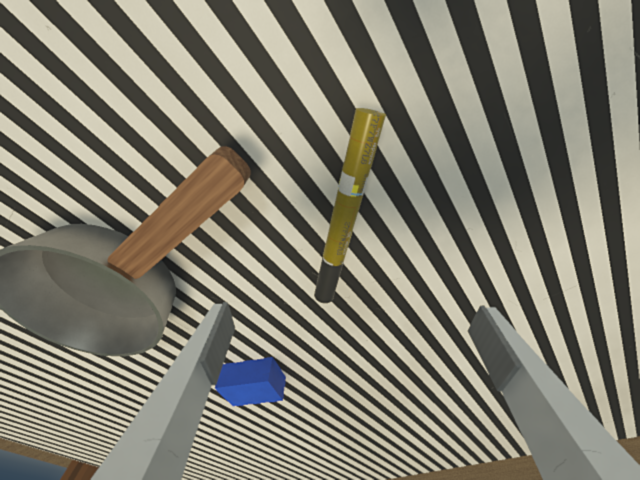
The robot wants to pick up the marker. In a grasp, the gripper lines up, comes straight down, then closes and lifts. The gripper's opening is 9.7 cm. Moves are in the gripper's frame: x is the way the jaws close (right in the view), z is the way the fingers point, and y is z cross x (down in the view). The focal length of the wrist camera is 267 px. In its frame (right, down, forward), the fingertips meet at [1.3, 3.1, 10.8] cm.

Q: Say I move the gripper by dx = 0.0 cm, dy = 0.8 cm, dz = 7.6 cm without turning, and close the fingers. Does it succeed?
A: No.

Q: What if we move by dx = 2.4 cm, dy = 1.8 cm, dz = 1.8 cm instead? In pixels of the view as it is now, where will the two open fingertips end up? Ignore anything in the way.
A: [297, 310] and [495, 313]

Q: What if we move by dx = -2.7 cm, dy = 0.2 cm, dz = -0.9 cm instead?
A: [156, 336] and [410, 340]

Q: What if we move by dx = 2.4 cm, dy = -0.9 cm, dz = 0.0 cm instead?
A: [289, 299] and [545, 303]

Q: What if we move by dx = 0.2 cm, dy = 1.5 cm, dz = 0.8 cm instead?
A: [247, 322] and [458, 325]
